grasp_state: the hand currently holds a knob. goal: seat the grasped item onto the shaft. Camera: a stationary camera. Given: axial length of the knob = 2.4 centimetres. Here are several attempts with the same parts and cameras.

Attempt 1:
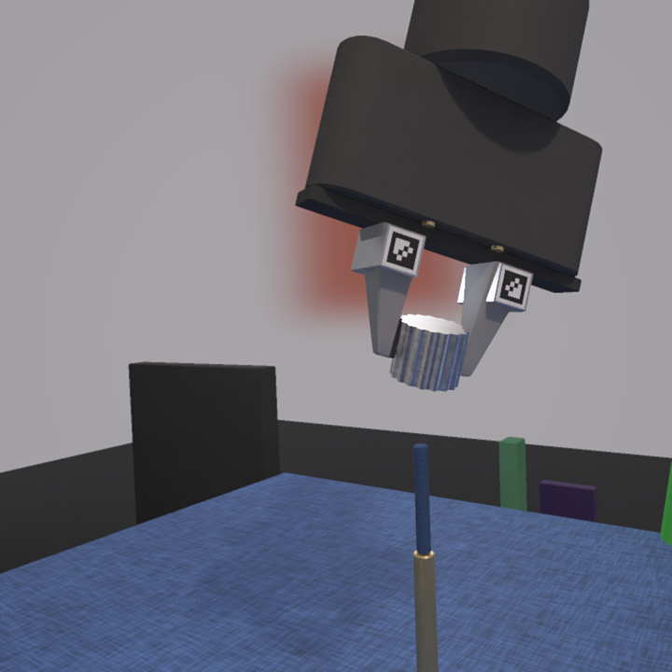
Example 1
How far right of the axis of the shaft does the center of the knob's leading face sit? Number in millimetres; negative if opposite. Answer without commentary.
2.1
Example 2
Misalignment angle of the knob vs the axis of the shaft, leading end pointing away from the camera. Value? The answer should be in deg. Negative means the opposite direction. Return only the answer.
11

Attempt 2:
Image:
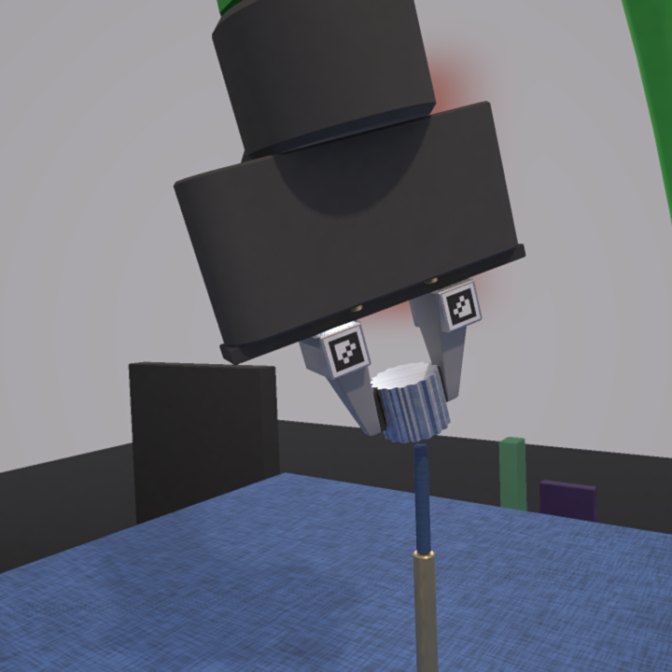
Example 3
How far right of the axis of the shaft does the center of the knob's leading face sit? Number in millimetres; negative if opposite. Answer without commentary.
-1.2
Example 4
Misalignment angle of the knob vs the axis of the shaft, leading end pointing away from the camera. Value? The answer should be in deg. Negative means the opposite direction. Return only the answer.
13

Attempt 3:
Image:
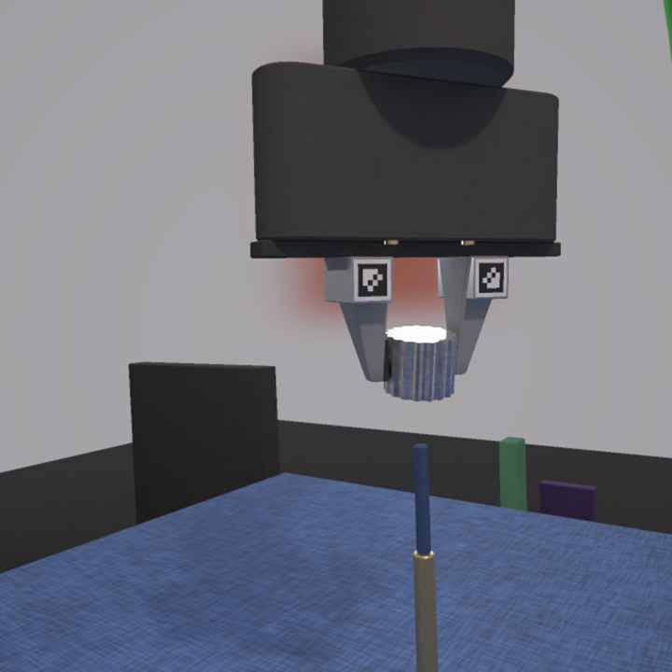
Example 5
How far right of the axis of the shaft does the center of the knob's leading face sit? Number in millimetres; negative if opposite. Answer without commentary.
-0.1
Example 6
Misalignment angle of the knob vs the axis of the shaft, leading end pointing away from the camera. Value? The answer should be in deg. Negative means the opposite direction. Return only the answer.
11

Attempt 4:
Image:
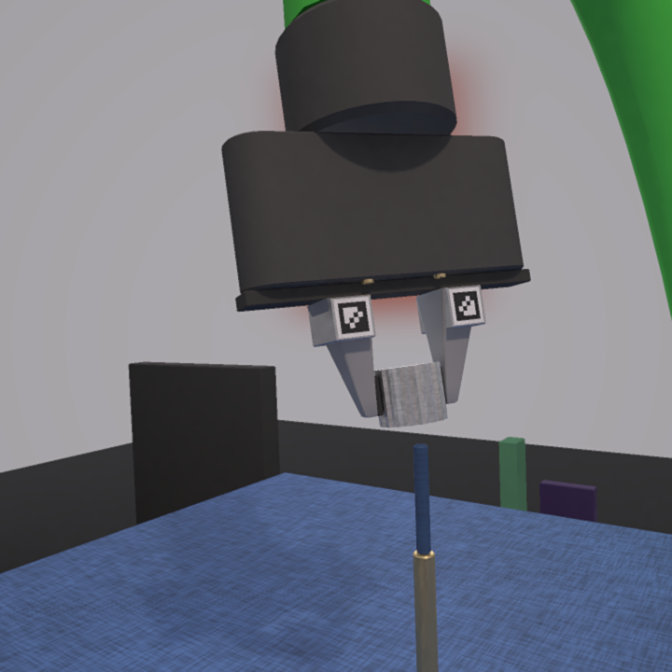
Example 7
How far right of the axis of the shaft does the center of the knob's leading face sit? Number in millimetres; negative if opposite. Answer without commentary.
-2.5
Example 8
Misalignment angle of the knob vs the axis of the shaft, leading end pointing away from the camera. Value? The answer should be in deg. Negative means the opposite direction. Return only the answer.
-5

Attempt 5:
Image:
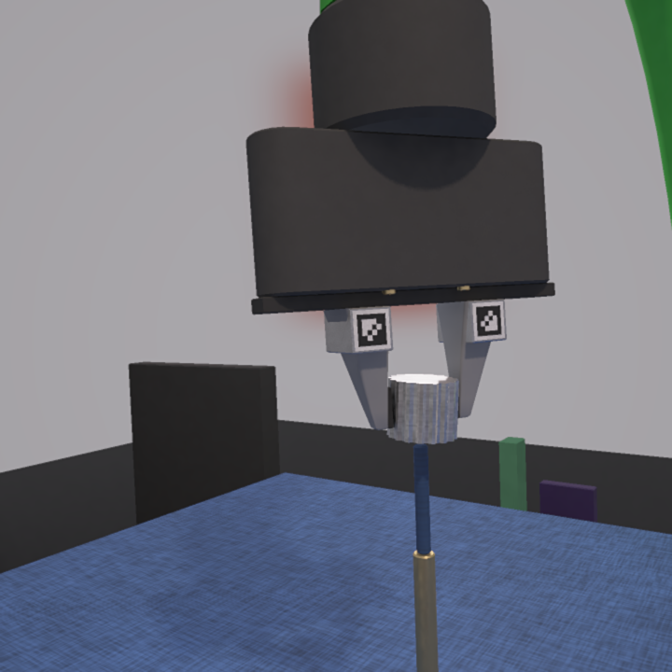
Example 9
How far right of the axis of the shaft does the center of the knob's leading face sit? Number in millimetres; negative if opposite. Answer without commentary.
0.7
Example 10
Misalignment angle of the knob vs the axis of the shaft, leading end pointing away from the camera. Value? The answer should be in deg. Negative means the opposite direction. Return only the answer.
1

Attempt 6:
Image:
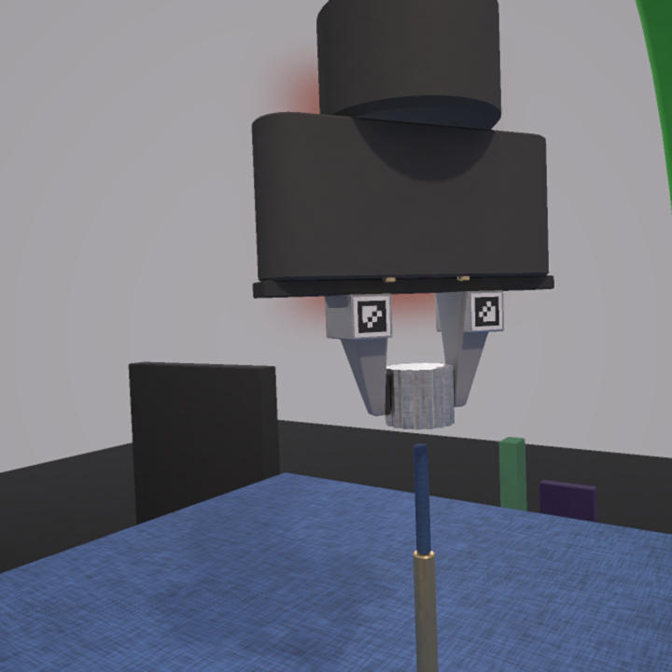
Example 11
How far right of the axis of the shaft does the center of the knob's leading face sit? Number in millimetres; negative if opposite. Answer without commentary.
0.0
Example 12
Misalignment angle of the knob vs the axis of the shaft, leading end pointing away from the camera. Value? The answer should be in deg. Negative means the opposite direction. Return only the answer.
0

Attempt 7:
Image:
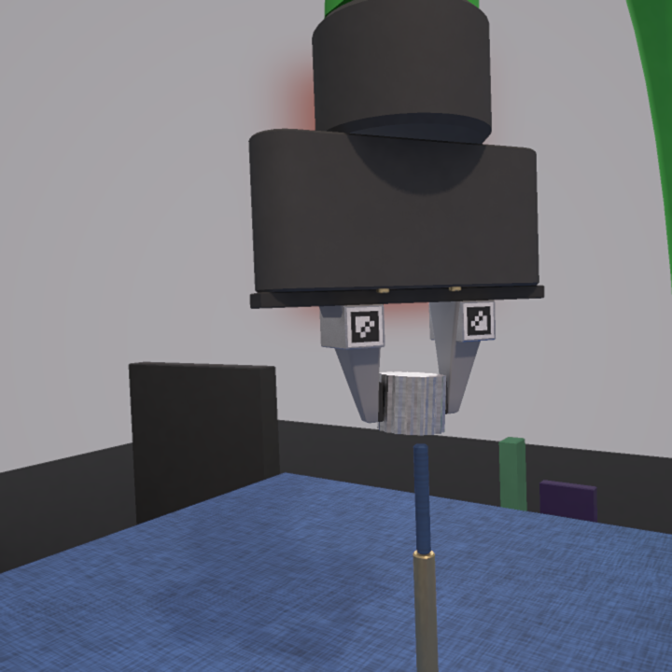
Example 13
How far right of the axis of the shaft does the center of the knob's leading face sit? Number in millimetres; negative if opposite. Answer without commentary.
-3.8
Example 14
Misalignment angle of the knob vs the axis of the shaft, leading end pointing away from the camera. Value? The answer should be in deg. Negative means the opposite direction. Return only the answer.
-3
